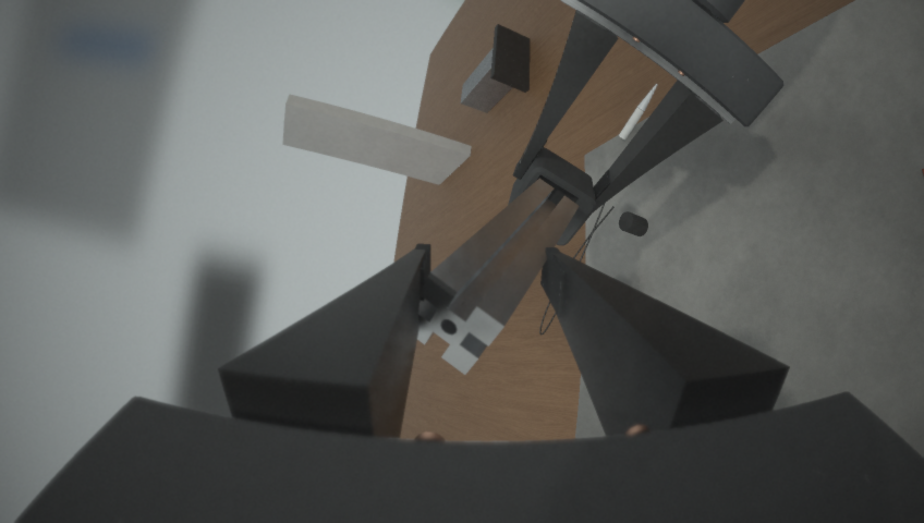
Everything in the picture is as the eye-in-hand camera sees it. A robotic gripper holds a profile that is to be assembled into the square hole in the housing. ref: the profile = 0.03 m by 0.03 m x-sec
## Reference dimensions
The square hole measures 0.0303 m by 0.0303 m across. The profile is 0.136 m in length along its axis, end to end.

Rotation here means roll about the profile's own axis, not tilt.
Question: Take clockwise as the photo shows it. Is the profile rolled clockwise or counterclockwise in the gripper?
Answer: Clockwise

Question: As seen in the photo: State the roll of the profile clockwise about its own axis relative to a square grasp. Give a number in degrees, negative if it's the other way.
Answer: 26

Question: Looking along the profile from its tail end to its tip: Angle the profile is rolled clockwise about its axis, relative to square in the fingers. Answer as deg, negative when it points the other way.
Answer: 26

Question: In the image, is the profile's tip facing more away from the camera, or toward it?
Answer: Away
